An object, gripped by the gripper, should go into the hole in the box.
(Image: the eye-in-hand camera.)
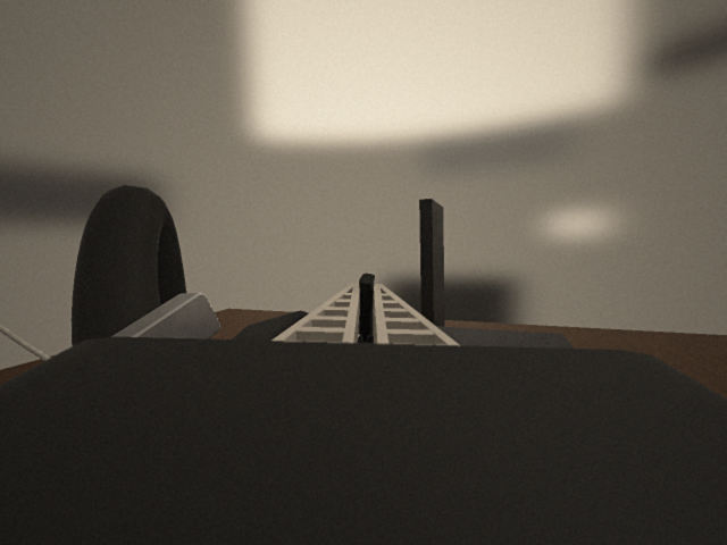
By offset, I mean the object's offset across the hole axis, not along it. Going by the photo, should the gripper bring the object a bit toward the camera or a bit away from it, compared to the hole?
A bit toward the camera, 1.8 mm.
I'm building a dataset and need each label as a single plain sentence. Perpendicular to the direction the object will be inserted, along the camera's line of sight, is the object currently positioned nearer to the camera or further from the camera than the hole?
It is positioned further from the camera.
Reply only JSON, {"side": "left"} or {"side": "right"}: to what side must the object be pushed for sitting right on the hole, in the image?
{"side": "right"}
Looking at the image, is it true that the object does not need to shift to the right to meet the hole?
No
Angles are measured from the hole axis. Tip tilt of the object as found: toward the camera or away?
As found, the tip is tilted 11° away from the camera.
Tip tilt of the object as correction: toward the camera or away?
As correction, the tip should be tilted 11° toward the camera.
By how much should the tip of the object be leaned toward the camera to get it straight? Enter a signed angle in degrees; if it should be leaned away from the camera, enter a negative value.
11°
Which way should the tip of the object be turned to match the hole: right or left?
Right
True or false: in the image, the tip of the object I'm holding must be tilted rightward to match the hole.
True
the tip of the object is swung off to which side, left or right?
left
